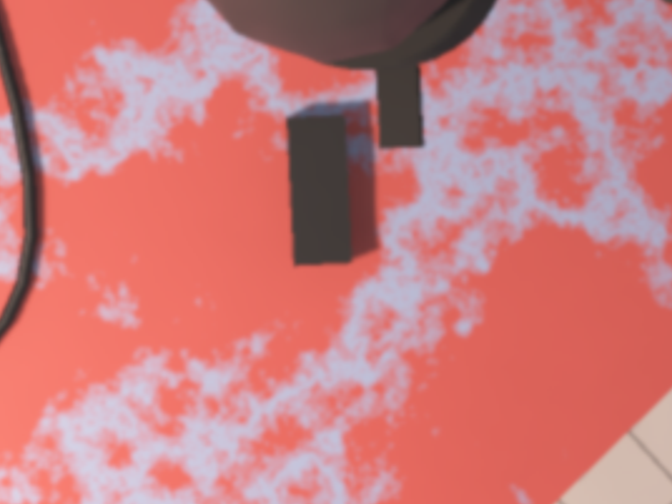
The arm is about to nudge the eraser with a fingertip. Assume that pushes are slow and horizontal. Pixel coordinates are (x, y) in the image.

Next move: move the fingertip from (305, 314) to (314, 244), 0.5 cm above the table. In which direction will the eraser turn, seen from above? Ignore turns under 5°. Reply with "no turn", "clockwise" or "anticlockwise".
no turn
